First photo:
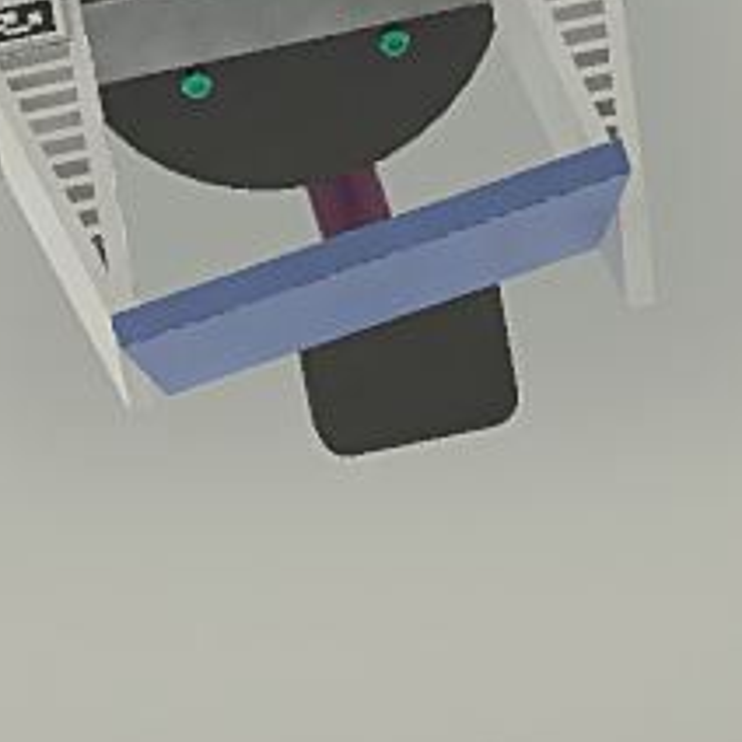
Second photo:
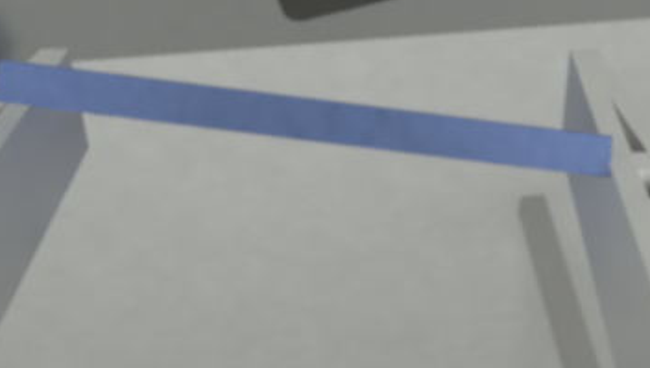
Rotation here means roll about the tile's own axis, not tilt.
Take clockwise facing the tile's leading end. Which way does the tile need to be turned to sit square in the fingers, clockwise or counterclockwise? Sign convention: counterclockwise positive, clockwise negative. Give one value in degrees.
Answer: -7
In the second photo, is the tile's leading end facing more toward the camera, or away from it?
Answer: away
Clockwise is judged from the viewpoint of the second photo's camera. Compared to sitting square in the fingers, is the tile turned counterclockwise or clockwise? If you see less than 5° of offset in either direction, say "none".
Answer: clockwise
